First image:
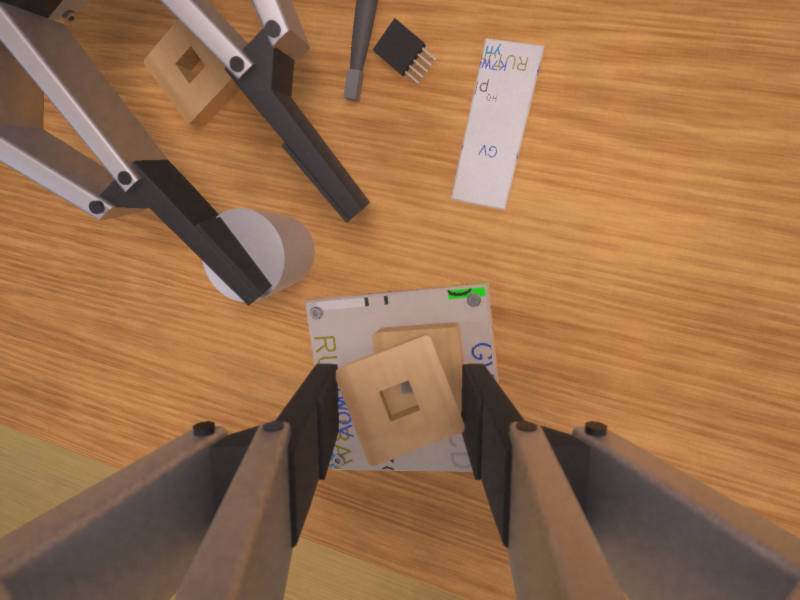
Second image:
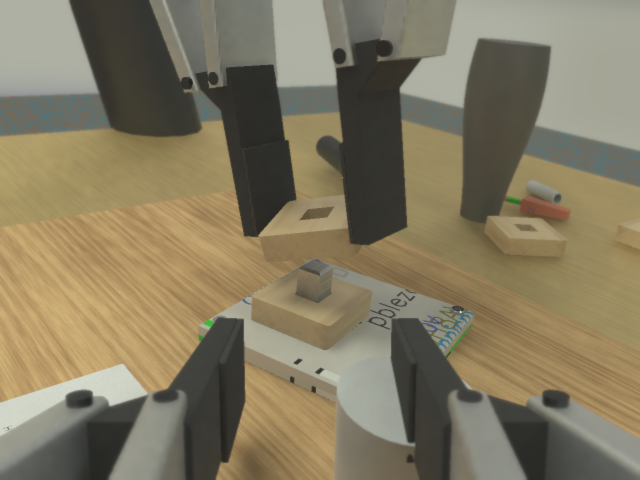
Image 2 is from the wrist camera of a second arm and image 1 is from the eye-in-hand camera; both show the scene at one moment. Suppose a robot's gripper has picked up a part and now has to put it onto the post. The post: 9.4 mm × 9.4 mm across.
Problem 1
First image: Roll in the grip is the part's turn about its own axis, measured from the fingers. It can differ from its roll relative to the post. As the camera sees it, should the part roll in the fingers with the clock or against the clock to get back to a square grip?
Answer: with the clock

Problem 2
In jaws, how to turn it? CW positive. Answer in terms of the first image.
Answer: +21°

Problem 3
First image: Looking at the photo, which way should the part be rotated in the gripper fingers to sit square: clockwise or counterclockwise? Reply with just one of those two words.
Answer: clockwise

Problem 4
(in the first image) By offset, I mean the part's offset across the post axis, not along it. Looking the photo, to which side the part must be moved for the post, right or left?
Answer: Right

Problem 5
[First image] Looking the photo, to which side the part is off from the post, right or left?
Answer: Left

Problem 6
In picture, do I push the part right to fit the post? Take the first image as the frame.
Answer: Yes

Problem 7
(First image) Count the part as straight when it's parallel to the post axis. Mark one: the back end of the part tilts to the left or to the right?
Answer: right

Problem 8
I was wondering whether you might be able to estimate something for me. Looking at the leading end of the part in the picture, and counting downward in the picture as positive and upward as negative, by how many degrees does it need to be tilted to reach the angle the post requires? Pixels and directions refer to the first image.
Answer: -10°

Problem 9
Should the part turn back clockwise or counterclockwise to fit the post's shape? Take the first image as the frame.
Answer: clockwise

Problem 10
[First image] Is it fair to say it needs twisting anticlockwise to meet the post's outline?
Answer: No

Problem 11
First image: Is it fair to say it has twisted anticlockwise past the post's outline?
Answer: Yes

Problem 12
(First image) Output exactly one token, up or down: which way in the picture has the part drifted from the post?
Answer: down

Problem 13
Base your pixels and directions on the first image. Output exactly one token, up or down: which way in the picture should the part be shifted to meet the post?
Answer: up

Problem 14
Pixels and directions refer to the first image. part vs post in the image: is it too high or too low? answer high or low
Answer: low
